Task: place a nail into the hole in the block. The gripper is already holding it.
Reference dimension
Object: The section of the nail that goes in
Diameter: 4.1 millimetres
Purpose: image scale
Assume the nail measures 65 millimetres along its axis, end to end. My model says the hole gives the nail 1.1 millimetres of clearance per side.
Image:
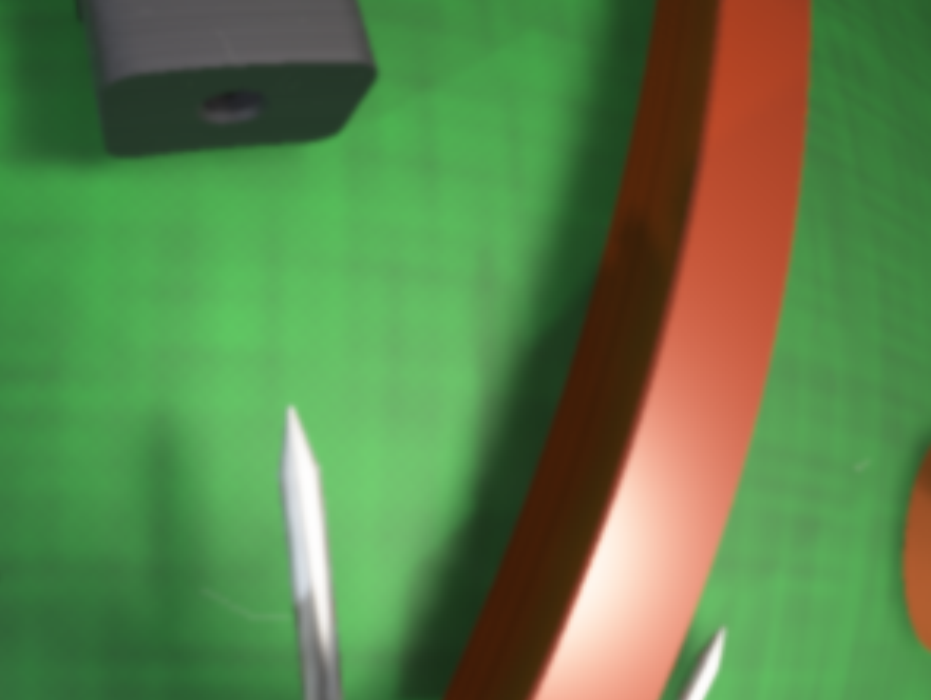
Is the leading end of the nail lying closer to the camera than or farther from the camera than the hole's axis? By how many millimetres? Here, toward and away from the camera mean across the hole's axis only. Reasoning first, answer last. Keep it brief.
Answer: Tip at [290, 407], hole at [233, 107]
Gap along the axis ≈ 33.3 mm
Pushed straight in, it lands at [231, 86]
Its miss has a component of 21.2 px closer to the camera
Scale that way ≈ 4.05 px/mm
Offset = 21.2 / 4.05 = 5.2 mm
So: 5.2 mm closer
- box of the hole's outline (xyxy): [203, 94, 263, 119]
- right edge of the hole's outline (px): [262, 102]
